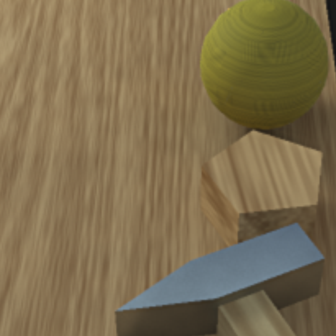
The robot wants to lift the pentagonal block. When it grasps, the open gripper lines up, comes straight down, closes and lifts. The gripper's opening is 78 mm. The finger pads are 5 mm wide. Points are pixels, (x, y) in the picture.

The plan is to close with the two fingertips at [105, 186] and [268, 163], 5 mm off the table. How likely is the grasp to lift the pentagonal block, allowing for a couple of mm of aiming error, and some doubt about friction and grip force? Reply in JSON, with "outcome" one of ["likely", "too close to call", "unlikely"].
{"outcome": "unlikely"}
